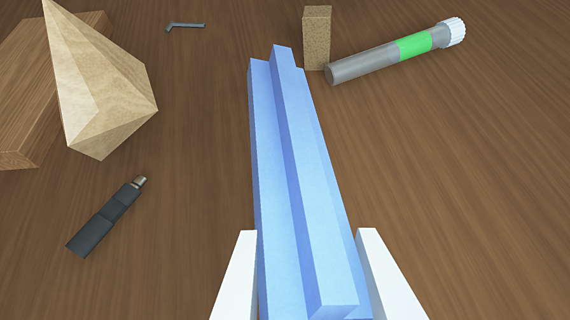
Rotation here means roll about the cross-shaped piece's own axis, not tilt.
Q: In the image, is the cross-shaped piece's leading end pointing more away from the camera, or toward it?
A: Away
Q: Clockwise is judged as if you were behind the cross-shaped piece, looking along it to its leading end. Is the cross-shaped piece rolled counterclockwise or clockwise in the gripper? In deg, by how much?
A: 16° clockwise
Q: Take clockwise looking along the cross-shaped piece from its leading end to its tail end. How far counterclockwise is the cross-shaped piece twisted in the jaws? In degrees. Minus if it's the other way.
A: 16
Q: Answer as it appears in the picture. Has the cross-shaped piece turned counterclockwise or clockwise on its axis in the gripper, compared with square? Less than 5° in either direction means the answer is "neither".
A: Clockwise
